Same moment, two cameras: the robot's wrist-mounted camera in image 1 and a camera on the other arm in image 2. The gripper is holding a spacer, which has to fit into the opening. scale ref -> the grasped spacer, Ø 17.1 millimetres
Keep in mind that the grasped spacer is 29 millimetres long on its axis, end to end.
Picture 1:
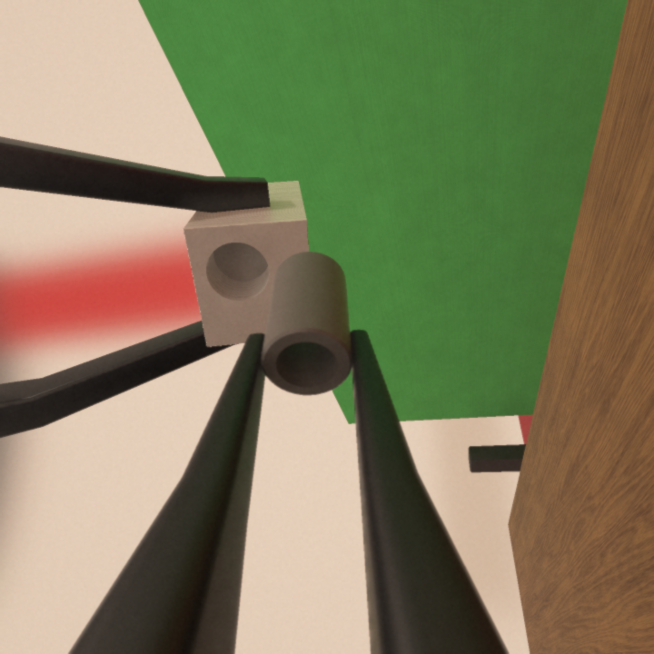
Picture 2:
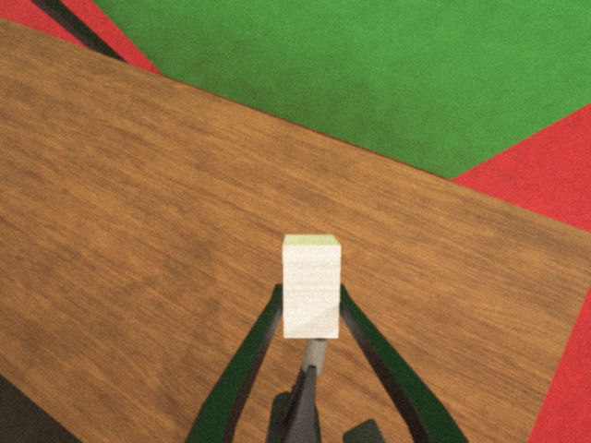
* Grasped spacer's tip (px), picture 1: [310, 283]
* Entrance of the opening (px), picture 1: [237, 272]
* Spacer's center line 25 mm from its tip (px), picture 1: [307, 352]
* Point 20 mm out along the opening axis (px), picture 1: [230, 301]
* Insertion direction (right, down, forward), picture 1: [-0.09, -0.46, 0.88]
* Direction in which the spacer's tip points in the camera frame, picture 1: [-0.01, -0.61, 0.79]
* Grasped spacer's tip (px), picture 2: [317, 335]
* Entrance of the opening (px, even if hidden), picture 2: [316, 326]
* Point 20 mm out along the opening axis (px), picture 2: [315, 351]
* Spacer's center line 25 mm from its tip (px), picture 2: [312, 364]
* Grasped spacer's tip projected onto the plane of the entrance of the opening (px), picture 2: [318, 311]
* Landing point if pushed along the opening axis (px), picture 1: [305, 255]
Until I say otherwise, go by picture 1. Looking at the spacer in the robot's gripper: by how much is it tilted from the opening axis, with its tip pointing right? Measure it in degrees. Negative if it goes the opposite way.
4
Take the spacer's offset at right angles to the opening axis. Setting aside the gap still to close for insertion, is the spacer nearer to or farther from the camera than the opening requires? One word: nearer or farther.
nearer
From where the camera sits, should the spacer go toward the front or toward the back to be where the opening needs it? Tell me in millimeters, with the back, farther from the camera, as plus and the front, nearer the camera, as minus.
+6.3 mm
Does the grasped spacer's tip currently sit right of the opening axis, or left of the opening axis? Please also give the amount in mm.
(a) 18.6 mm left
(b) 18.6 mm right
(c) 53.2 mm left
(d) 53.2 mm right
b
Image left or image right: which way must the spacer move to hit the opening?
Image left
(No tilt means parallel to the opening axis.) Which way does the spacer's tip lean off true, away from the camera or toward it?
Toward
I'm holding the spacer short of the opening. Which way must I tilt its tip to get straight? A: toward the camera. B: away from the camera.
B
